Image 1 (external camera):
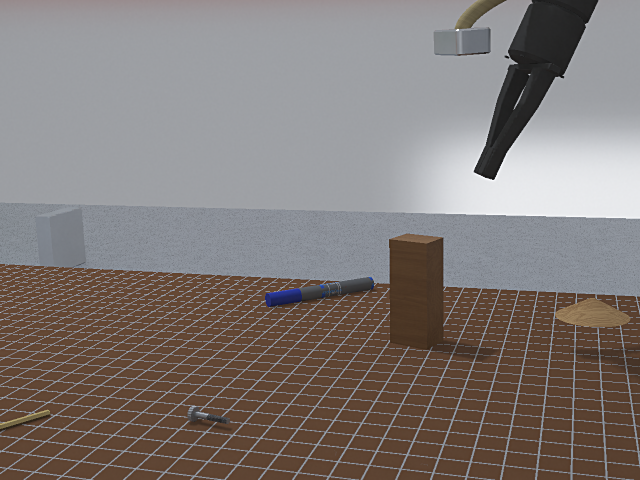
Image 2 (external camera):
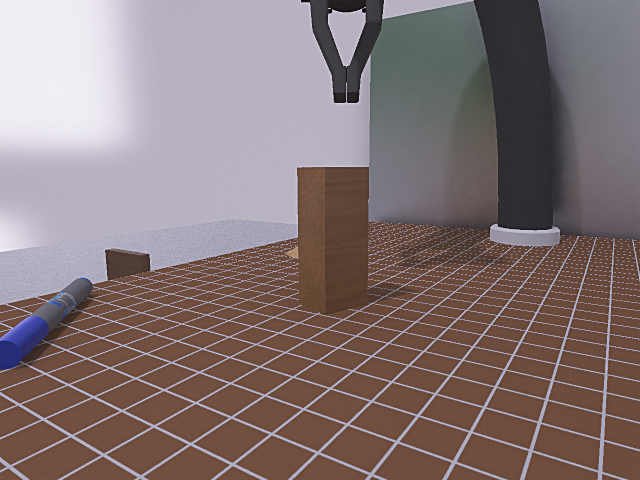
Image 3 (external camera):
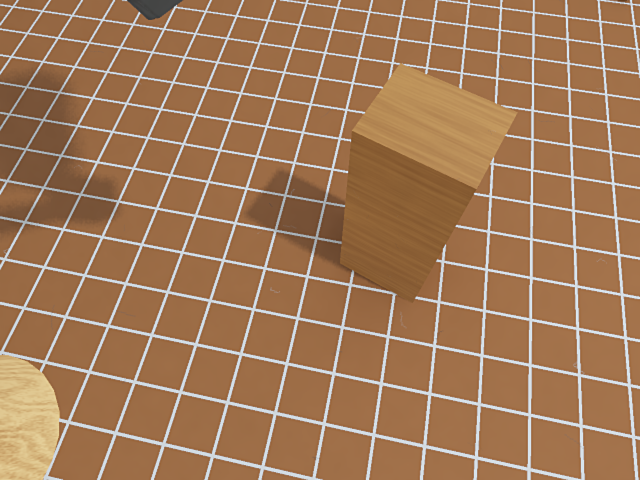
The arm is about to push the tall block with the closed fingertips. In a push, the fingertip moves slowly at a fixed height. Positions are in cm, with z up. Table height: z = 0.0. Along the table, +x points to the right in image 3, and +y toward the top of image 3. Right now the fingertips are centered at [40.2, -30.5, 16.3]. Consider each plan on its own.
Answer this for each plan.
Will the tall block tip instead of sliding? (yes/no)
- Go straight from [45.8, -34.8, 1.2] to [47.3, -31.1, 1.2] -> no
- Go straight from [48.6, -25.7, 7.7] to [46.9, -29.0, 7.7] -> yes
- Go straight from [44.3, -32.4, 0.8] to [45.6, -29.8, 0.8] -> no
